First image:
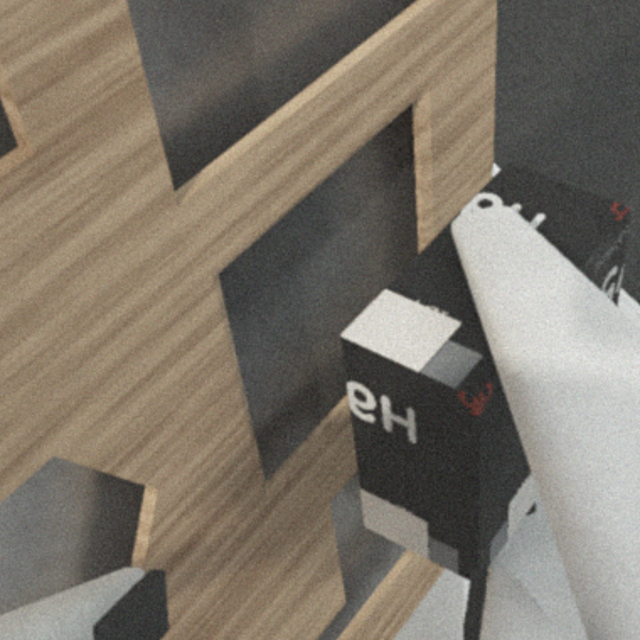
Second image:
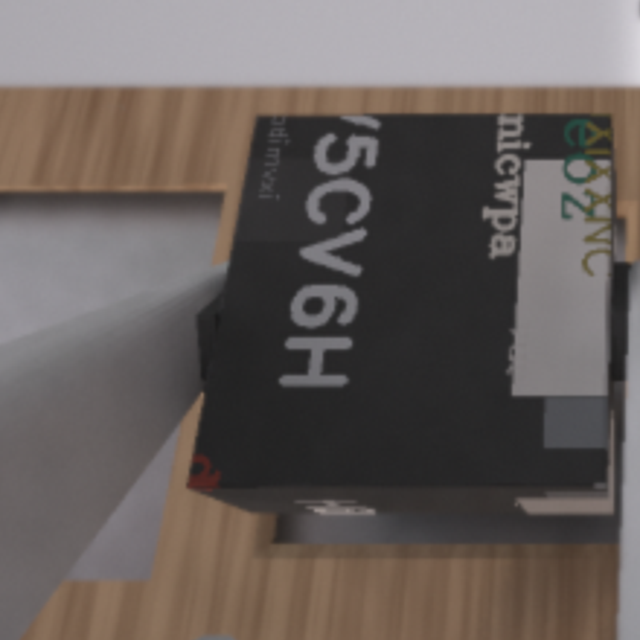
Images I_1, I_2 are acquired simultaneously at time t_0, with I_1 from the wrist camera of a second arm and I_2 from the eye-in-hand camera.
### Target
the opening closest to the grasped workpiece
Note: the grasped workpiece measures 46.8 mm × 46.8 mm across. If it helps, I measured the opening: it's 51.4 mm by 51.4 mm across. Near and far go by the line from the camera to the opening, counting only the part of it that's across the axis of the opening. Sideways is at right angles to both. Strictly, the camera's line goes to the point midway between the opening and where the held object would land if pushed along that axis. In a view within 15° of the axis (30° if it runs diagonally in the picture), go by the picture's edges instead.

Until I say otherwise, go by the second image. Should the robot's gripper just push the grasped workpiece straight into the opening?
Yes. It's lined up and straight, so guide it straight in.
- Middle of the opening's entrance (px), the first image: [345, 300]
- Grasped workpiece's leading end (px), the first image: [433, 347]
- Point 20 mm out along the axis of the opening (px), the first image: [444, 345]
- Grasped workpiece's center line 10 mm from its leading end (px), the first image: [484, 370]
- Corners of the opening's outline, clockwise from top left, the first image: [223, 276], [423, 99], [430, 317], [272, 492]
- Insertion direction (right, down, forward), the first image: [-0.87, -0.40, 0.29]
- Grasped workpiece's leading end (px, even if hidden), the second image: [447, 336]
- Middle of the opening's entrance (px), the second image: [459, 366]
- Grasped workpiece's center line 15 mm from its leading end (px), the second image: [428, 304]
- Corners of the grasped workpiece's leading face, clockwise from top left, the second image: [307, 186], [613, 185], [609, 509], [257, 510]
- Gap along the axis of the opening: 18.1 mm
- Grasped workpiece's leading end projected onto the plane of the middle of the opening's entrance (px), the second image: [467, 368]
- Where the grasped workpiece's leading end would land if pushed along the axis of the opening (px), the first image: [344, 307]
